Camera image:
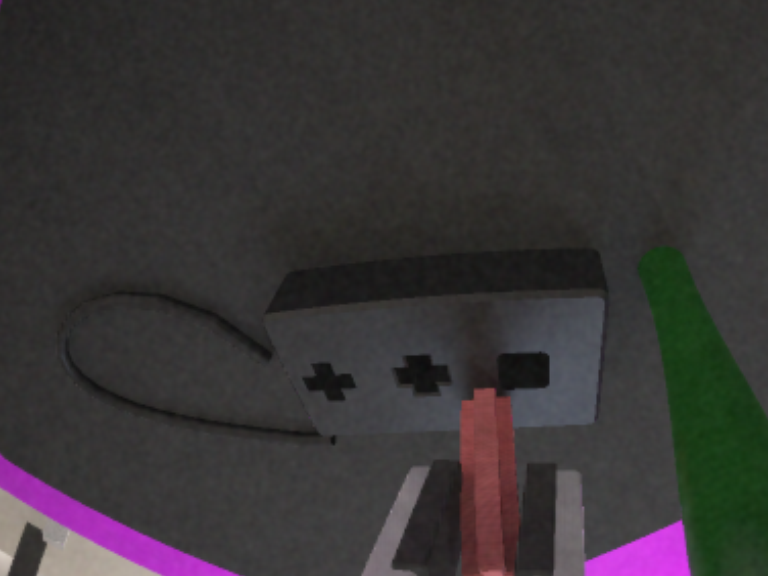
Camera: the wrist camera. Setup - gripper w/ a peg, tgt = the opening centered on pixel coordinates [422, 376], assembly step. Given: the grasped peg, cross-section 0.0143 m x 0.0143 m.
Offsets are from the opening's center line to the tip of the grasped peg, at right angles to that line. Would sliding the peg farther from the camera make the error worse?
Yes
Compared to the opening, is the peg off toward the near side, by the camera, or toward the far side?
Toward the far side, 6.7 mm.
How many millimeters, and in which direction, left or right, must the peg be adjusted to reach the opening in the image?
19.6 mm, left
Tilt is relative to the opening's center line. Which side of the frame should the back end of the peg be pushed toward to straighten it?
Left
